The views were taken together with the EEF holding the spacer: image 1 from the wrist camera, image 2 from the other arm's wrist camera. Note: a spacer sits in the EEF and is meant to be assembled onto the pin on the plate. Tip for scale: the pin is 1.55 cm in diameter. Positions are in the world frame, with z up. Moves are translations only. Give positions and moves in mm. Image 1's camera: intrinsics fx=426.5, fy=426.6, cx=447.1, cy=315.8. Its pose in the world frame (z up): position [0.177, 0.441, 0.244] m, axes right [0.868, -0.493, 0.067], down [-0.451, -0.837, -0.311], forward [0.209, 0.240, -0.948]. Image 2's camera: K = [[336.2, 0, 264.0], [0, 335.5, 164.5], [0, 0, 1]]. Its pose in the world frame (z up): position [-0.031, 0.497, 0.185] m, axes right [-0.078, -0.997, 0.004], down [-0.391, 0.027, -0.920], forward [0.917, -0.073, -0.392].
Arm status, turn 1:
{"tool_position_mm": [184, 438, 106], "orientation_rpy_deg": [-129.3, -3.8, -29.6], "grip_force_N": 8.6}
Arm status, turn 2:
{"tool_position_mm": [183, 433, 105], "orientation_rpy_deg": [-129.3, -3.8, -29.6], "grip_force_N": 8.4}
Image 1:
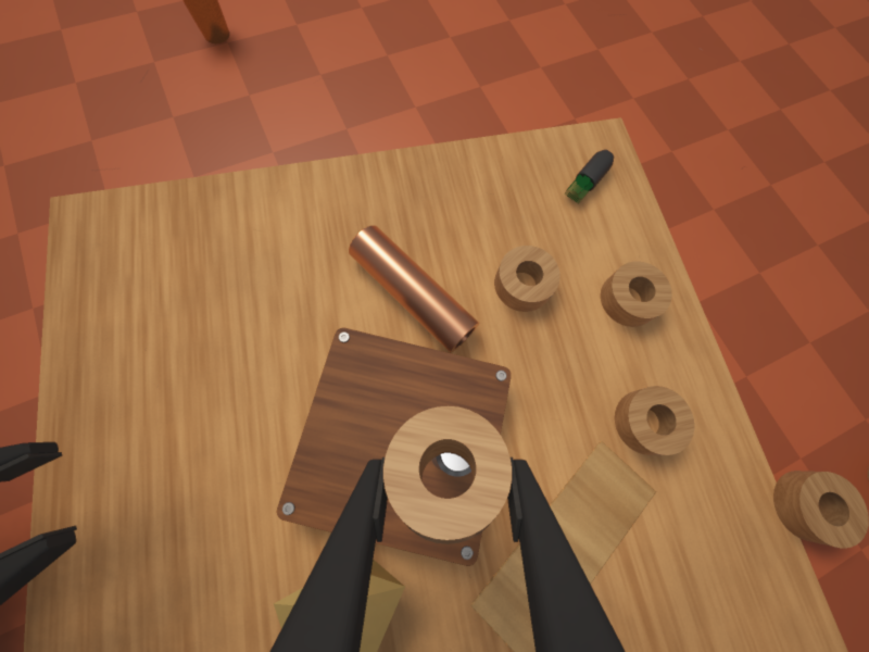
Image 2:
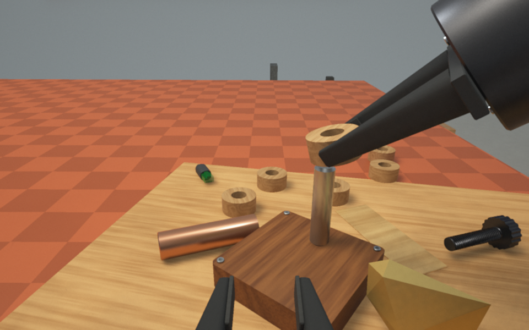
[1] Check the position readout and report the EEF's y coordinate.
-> 433 mm
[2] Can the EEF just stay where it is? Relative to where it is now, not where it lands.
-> [0, 0, 0]
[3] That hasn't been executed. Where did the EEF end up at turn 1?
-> [184, 438, 106]
